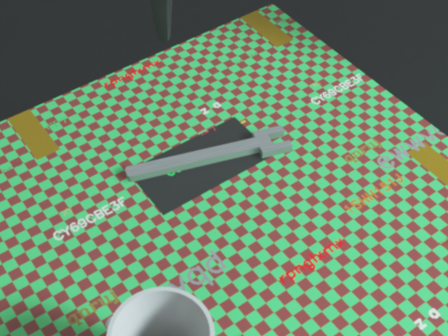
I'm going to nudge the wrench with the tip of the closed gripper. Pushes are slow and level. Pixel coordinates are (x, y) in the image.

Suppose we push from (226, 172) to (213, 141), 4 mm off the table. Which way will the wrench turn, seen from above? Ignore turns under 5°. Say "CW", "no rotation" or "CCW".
CCW
